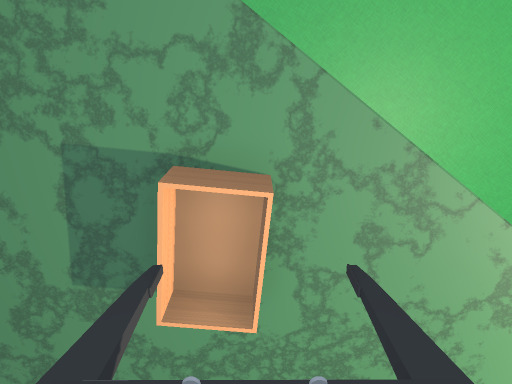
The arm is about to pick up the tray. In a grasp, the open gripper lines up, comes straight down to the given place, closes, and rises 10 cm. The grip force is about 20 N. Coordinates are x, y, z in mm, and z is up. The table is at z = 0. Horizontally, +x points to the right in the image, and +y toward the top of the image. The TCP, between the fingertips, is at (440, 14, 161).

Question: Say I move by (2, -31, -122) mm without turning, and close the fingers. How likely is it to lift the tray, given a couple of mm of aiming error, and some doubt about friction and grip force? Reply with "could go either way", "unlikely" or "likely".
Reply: likely

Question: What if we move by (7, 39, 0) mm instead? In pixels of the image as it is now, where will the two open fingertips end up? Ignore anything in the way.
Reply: (170, 193) and (368, 193)

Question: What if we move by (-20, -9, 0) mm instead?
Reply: (124, 284) and (304, 284)
